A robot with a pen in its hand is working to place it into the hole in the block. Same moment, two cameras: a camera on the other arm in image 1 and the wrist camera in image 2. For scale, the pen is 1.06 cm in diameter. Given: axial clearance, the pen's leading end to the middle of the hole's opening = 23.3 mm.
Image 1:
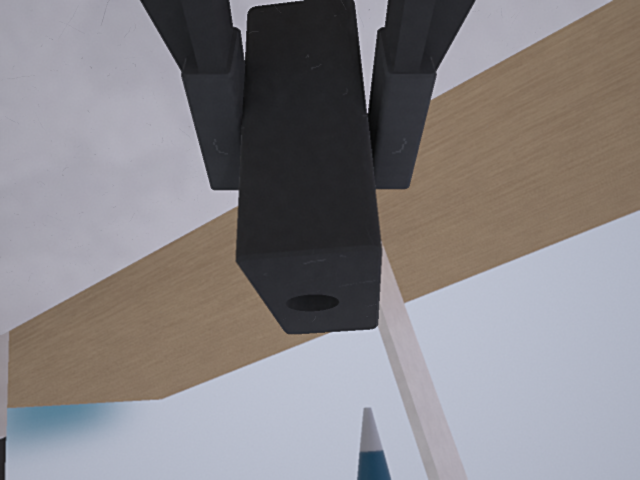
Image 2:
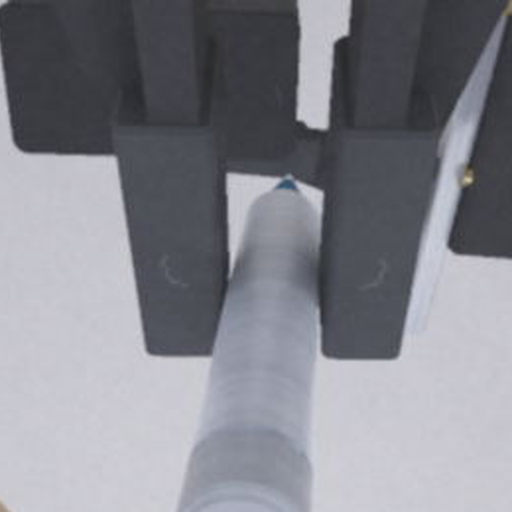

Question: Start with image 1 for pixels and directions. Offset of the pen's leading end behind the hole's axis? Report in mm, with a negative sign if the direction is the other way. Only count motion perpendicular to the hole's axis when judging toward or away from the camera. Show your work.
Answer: Image 1: leading end at (367, 407), hole at (312, 303)
Image 2: leading end at (288, 178), hole at (151, 74)
Let g be the gap along the axis, d the offset away from image 1's camera, and s the offset to the right in image 1
s ≈ 8.2 mm
In image 1 it looks 14.5 mm out along the axis: 0.95 g + 0.31 d - 0.01 s = 14.5
In image 2 it looks 25.1 mm across the axis (right is positive): -0.87 d + 0.49 s = 25.1
Solving: g = 23.3 mm, d = -24.2 mm
Answer: -24.2
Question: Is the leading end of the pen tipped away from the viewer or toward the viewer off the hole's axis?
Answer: toward
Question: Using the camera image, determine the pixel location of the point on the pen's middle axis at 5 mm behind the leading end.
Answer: (371, 447)
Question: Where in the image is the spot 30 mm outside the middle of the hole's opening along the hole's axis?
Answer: (317, 462)
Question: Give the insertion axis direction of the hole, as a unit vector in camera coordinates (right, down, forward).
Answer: [-0.04, -0.90, 0.44]
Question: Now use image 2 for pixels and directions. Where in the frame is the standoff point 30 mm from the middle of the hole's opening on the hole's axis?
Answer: (126, 118)
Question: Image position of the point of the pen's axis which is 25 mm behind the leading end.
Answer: (280, 237)
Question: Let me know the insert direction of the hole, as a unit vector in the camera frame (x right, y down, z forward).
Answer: [0.00, -0.58, 0.82]
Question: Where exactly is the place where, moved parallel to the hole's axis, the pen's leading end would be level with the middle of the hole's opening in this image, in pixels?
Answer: (287, 137)
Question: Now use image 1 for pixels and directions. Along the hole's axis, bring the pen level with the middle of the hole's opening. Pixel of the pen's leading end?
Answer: (354, 254)
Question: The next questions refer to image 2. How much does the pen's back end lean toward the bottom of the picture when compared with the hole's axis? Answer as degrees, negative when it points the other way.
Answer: 1
